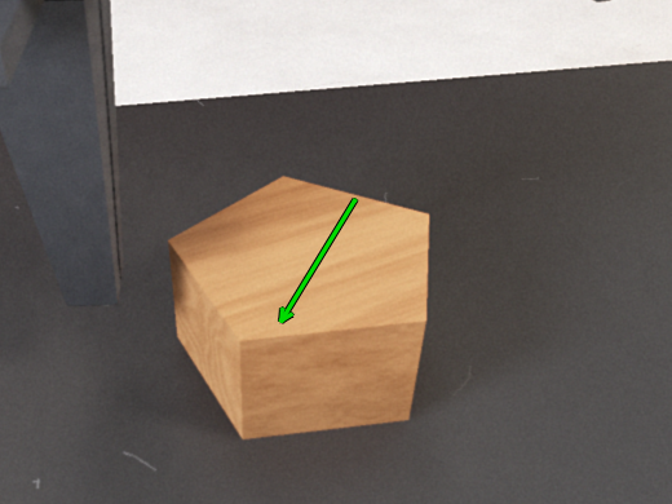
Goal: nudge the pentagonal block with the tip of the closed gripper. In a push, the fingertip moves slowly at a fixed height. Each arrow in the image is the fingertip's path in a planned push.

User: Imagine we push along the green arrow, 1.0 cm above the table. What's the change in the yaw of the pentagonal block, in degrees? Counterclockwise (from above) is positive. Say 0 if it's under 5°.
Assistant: 30
